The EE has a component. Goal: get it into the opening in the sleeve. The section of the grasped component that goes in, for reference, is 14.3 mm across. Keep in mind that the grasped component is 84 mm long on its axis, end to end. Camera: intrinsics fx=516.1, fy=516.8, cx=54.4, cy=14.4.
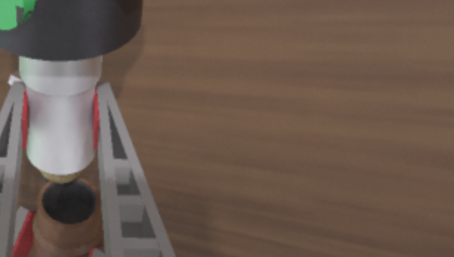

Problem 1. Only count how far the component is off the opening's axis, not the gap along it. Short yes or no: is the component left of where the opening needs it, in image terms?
Yes

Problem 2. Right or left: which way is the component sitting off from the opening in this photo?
left

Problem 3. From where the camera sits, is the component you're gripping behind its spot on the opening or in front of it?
Behind

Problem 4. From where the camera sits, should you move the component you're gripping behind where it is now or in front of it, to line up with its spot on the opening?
In front

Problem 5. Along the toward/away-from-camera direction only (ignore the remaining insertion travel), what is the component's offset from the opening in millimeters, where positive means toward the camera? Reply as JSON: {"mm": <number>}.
{"mm": -5}
